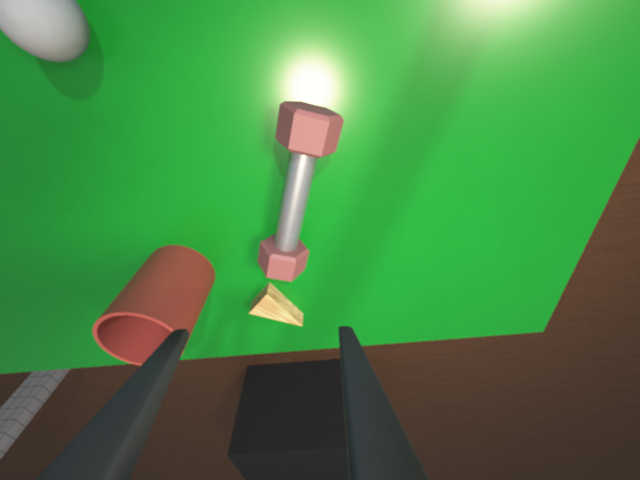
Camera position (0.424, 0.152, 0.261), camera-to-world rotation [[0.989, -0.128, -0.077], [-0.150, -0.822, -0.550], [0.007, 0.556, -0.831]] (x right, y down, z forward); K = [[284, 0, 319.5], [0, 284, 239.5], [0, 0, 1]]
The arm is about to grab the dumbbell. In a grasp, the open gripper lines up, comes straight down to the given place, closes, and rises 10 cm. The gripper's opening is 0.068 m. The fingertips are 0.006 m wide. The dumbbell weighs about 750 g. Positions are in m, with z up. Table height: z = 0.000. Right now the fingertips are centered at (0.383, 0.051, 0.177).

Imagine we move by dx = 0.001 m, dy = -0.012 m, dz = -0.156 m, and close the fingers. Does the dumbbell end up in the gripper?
Yes.
